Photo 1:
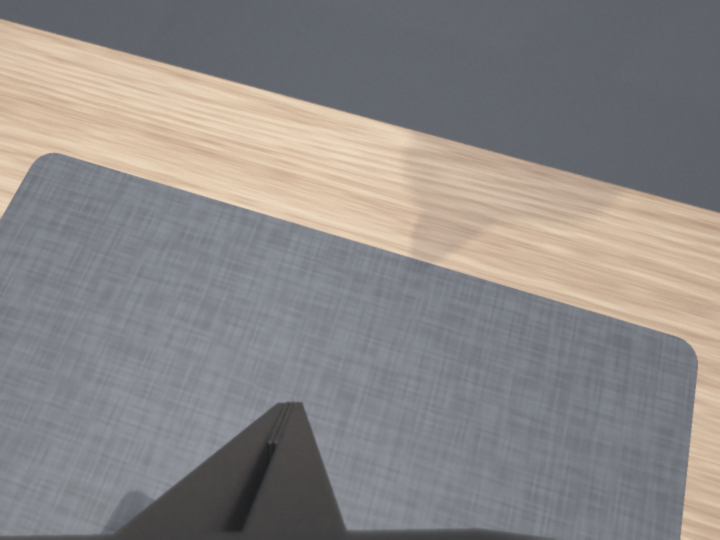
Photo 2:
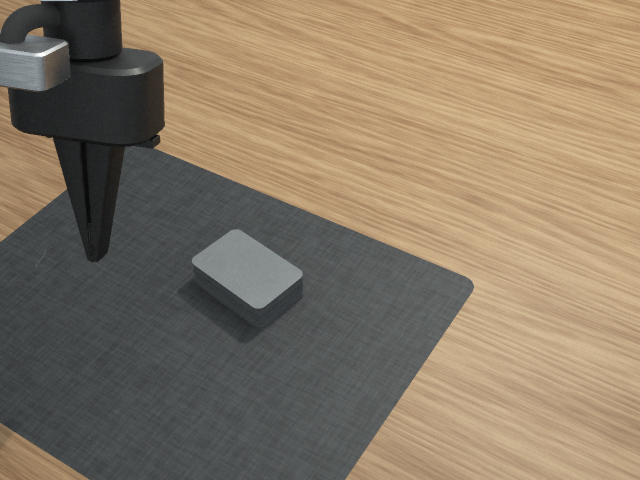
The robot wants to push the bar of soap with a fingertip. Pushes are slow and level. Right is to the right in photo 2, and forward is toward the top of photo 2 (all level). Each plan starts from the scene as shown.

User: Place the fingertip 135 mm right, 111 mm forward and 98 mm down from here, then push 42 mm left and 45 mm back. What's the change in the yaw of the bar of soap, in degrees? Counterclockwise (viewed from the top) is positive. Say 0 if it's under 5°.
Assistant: 0

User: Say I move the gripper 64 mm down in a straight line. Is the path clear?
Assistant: Yes.

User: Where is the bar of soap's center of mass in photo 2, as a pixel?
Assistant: [247, 277]

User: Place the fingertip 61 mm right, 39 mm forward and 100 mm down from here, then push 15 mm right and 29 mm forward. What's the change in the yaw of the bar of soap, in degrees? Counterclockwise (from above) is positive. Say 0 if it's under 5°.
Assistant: -27

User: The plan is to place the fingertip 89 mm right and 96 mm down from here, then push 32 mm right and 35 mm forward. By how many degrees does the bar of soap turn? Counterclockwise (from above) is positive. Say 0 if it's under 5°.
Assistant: 28

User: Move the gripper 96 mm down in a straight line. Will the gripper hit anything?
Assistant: No
